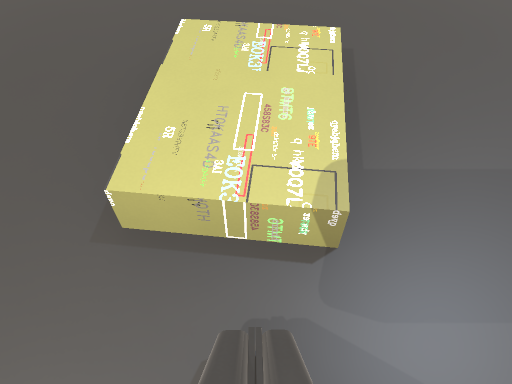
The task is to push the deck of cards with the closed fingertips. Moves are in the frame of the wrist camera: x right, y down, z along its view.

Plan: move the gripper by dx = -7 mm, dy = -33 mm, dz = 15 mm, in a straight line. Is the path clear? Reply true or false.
false

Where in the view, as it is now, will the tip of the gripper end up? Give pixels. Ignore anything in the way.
(226, 193)

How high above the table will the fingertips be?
14 mm
